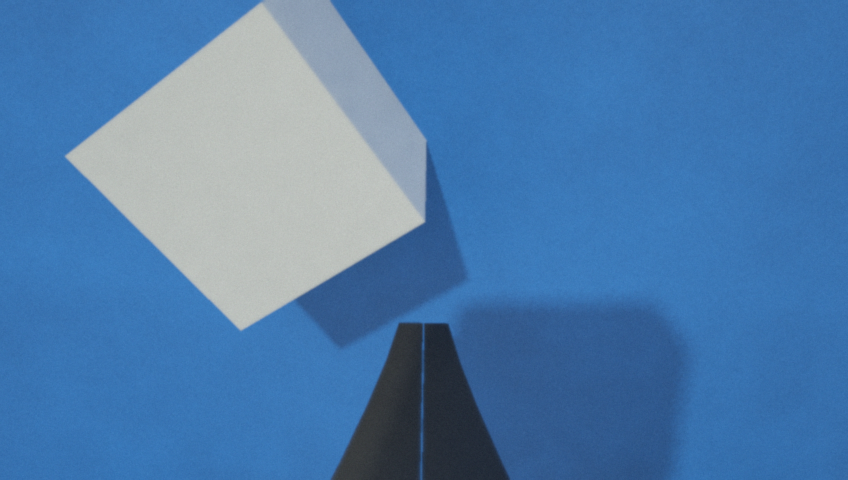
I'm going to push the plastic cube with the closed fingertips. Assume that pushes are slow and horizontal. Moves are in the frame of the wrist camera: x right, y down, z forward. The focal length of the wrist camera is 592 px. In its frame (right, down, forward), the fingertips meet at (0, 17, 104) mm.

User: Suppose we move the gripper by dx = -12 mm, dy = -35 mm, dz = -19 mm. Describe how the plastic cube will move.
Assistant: It slides, and turns counterclockwise by about 40° (seen from above).

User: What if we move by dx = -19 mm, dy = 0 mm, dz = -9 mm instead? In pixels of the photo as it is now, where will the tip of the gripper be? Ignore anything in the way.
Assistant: (305, 347)

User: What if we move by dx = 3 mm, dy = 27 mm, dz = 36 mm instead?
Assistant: (436, 426)
